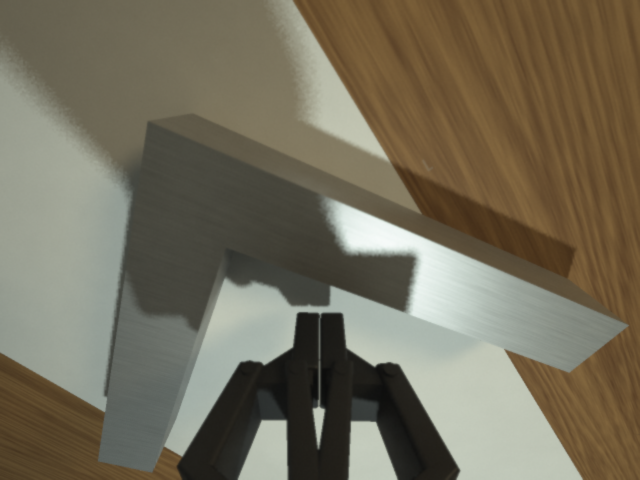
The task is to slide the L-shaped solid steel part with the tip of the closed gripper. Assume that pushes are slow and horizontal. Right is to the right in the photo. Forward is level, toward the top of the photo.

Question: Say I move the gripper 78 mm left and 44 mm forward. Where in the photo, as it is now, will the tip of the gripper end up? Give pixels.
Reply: (93, 236)

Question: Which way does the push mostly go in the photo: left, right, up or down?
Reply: left

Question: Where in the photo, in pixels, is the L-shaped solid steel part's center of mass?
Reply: (273, 306)

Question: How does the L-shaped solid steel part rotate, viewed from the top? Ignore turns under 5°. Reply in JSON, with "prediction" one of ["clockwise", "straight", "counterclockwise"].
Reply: {"prediction": "straight"}
